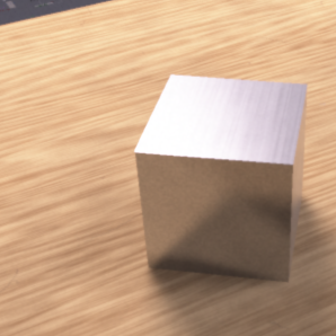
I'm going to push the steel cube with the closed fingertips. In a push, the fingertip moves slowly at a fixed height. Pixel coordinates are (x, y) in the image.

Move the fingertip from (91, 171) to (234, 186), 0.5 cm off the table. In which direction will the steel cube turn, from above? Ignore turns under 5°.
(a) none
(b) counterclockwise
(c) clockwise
c
